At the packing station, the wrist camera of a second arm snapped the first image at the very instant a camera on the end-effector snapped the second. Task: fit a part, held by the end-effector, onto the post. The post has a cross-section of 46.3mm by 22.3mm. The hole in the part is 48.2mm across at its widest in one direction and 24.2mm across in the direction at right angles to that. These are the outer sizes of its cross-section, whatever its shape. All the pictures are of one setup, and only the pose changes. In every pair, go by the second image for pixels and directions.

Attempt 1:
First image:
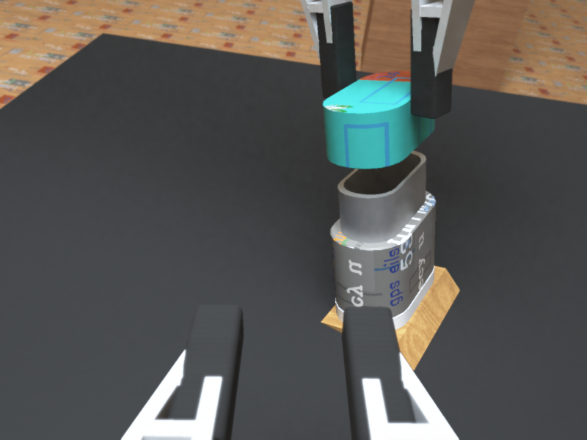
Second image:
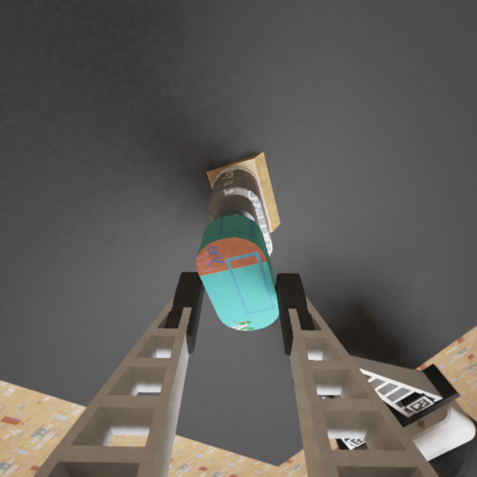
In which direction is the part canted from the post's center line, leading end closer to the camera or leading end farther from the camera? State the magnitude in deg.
0°
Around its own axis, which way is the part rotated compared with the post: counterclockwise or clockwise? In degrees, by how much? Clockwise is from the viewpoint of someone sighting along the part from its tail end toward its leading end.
0°
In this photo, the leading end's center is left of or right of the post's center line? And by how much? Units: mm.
left, 0.2 mm
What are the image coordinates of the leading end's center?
(240, 262)
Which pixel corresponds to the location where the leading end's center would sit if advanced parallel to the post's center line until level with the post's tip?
(240, 248)

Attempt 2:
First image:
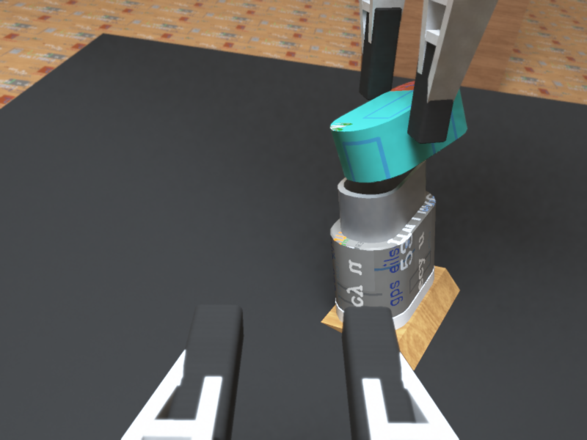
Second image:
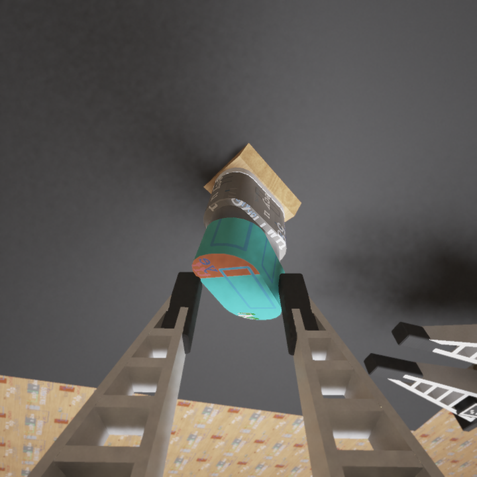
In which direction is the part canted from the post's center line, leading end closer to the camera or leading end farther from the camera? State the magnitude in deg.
closer, 11°
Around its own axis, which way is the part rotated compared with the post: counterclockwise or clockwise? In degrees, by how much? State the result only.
clockwise, 20°
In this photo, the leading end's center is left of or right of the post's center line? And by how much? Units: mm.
right, 2.0 mm
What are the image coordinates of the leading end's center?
(247, 256)
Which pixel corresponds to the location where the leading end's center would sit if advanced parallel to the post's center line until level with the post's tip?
(248, 246)

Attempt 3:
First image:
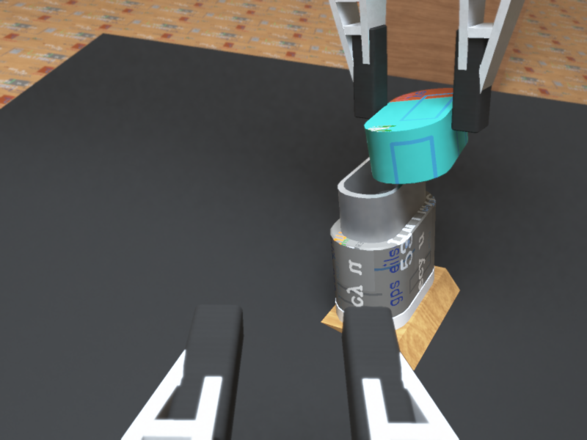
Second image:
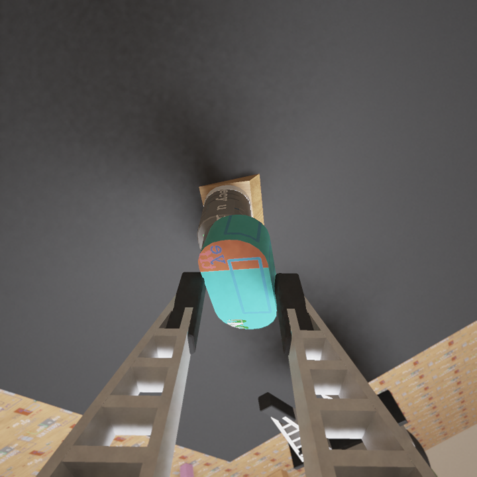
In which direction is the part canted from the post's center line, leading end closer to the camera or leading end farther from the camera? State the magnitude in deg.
closer, 1°
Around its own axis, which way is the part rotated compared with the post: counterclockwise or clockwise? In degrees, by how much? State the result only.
counterclockwise, 4°
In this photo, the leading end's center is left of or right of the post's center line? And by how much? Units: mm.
right, 8.5 mm
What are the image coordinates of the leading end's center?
(244, 261)
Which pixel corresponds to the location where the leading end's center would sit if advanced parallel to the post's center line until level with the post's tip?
(244, 258)
